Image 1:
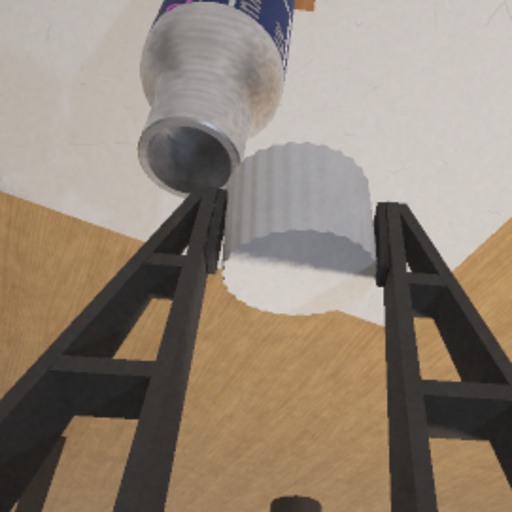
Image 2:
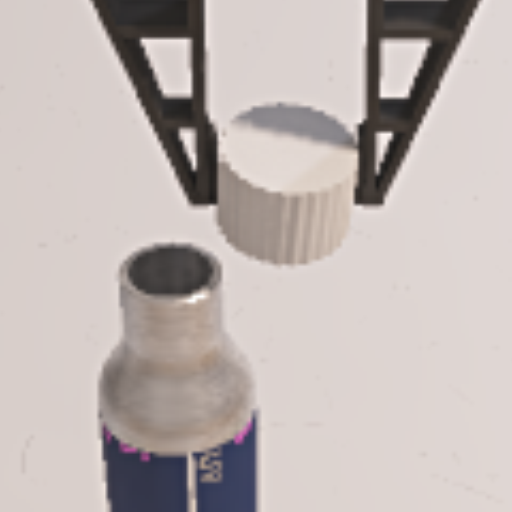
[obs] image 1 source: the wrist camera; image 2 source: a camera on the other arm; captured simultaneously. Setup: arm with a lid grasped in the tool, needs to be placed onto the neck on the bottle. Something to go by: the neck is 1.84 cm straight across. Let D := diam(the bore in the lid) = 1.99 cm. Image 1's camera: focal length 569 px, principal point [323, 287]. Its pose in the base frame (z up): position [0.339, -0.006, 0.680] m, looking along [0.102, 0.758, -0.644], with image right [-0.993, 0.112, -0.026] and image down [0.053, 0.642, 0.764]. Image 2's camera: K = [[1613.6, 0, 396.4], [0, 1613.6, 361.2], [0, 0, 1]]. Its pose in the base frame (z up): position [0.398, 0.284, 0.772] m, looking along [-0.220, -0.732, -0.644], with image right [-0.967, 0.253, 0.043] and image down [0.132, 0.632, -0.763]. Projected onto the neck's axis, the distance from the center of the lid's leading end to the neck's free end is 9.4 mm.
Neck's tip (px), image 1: [189, 162]
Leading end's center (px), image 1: [298, 194]
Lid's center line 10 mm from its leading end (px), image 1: [299, 242]
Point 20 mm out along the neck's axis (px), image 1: [166, 242]
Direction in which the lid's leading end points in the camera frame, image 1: [-0.04, -0.85, 0.53]
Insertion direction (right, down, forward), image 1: [0.03, -0.76, 0.64]
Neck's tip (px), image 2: [170, 271]
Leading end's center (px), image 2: [282, 219]
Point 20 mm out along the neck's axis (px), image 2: [164, 176]
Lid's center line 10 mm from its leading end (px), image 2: [287, 176]
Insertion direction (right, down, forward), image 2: [-0.04, 0.76, 0.64]
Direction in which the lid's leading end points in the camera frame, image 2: [-0.13, 0.67, 0.73]
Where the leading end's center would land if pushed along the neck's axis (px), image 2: [282, 262]
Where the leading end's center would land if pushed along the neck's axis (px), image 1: [301, 159]

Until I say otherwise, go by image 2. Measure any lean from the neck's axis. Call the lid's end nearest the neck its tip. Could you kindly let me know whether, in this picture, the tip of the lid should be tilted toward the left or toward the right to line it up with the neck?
The tip should be tilted toward the right.

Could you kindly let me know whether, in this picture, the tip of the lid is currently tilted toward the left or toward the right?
The tip is tilted toward the left.

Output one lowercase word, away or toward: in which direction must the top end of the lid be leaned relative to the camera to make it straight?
away

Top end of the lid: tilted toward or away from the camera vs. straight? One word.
toward

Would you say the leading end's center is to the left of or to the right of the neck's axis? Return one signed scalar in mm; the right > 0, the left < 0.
20.0

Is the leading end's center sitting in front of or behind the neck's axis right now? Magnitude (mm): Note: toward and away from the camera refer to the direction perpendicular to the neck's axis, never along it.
1.9 mm behind

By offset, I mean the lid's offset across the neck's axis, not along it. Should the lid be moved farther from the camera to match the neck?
No

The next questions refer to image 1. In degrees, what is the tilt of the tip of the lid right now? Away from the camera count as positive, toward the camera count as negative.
-7°

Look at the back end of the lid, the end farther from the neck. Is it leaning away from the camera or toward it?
Away
